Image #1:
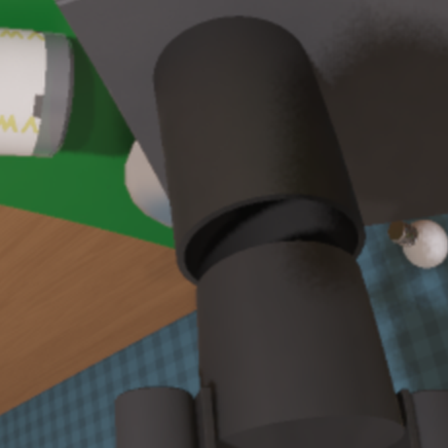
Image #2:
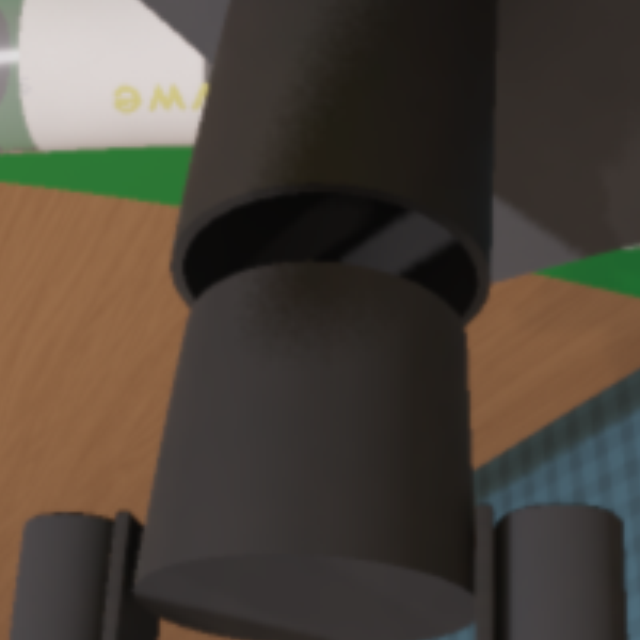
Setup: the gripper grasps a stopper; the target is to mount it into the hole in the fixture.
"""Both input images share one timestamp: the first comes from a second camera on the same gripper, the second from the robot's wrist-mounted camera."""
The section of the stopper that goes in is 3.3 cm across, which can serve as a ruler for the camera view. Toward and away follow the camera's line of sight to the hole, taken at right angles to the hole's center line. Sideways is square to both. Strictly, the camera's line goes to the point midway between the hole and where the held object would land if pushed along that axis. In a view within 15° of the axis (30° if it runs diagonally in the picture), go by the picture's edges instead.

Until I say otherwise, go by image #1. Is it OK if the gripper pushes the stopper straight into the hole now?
Yes. It's lined up and straight, so push it straight in.
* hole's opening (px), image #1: (272, 252)
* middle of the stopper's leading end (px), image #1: (279, 287)
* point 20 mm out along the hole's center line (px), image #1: (288, 348)
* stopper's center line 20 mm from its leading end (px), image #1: (295, 389)
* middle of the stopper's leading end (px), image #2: (326, 341)
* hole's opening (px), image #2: (329, 282)
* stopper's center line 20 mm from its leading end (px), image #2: (312, 510)
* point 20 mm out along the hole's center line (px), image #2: (315, 443)
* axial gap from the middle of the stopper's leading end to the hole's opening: 0.75 cm
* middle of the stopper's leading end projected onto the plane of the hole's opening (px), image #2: (331, 284)
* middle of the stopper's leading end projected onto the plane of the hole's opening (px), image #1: (272, 253)
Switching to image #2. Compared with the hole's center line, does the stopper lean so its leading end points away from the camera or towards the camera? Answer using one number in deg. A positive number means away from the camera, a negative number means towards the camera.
0
